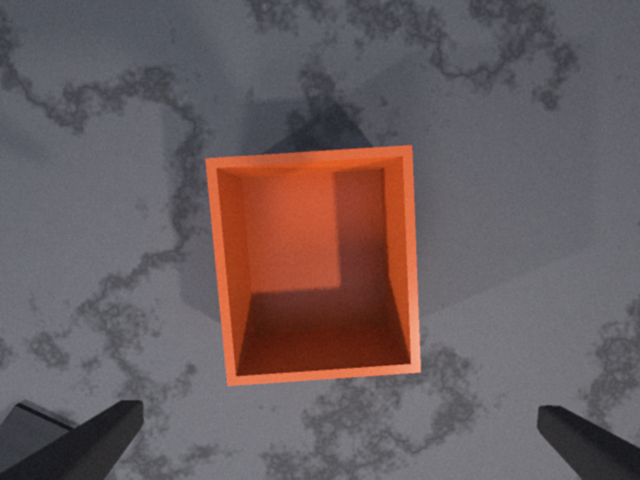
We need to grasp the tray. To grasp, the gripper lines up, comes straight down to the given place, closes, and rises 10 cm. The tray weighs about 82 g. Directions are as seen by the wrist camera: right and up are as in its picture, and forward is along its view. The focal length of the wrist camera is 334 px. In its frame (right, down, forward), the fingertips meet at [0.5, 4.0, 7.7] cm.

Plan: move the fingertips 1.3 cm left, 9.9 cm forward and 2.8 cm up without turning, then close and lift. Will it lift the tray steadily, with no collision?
No

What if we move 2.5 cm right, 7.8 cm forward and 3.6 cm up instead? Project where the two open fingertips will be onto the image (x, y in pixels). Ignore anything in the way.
[287, 246] and [483, 250]

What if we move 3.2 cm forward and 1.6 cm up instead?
[195, 312] and [474, 317]
